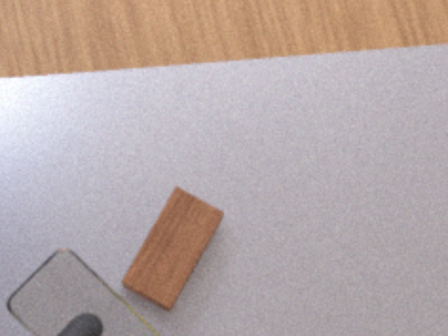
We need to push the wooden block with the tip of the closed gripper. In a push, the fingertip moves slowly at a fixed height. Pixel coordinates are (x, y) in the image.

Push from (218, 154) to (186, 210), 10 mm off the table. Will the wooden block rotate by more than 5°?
No
